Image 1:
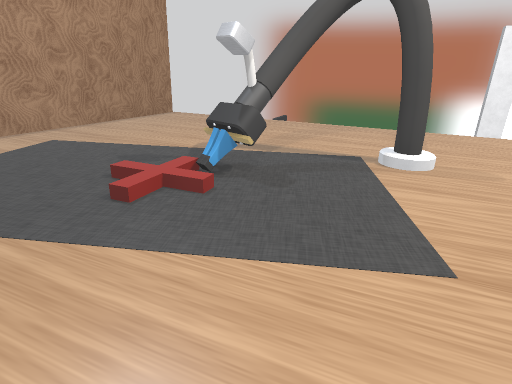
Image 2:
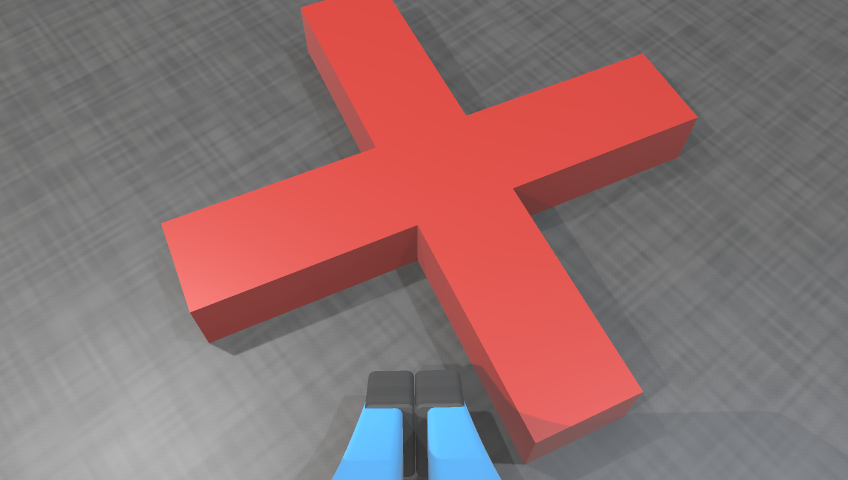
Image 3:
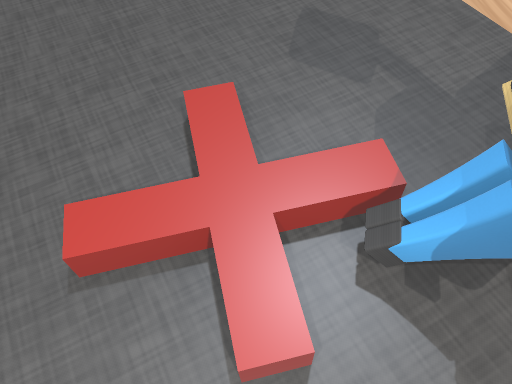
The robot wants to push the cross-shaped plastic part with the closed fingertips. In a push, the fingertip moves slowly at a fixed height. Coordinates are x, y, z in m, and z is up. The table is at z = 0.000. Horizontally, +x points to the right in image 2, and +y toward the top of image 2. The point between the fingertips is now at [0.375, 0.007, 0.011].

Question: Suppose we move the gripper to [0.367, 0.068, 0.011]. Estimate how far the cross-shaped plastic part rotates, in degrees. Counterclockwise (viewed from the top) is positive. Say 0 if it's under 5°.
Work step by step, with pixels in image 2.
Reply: The push goes from [414, 403] to [388, 186].
In image 2, it goes mostly up.
The center of mass is at [442, 187]. Projected to the push's height, it's at [442, 182].
The push's line passes left of the center of mass.
Pushing up, left of the center of mass, turns it clockwise.
Answer: -14

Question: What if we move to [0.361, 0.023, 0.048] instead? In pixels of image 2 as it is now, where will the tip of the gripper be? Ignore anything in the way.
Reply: [342, 263]

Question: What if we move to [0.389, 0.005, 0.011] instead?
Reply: [474, 413]
